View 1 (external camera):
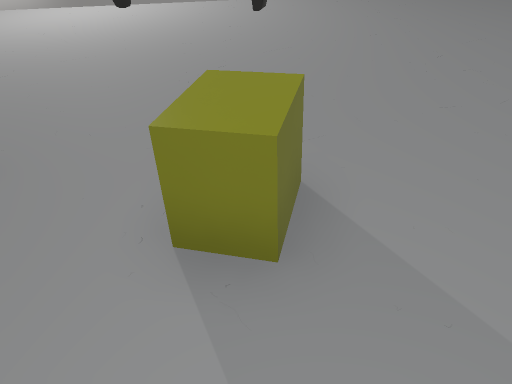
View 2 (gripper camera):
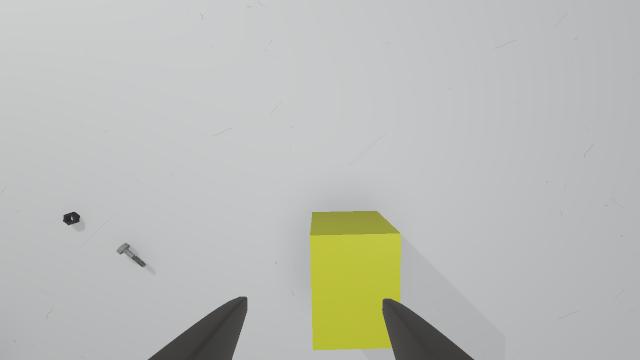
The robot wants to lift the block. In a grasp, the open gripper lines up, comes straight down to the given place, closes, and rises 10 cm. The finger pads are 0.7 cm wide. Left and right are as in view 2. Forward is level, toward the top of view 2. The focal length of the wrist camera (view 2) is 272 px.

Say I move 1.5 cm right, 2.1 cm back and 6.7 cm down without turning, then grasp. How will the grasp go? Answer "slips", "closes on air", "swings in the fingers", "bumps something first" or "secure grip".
bumps something first
